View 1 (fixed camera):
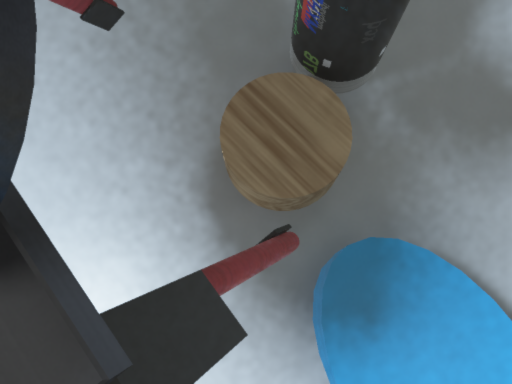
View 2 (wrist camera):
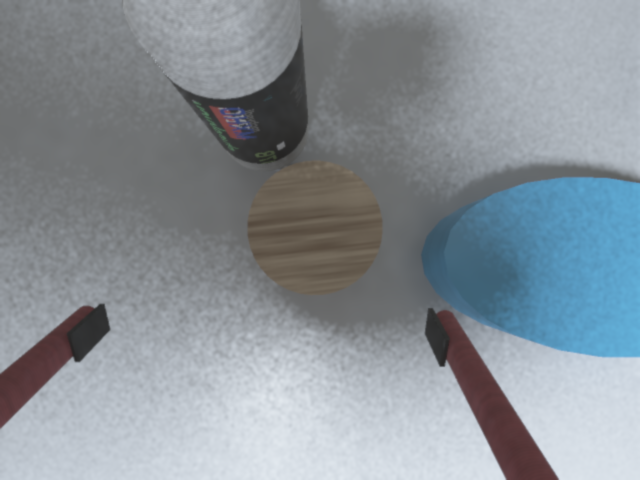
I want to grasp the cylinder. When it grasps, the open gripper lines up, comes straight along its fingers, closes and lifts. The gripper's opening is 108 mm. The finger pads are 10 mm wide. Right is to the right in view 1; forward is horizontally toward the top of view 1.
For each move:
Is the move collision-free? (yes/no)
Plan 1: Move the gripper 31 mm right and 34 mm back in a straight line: yes
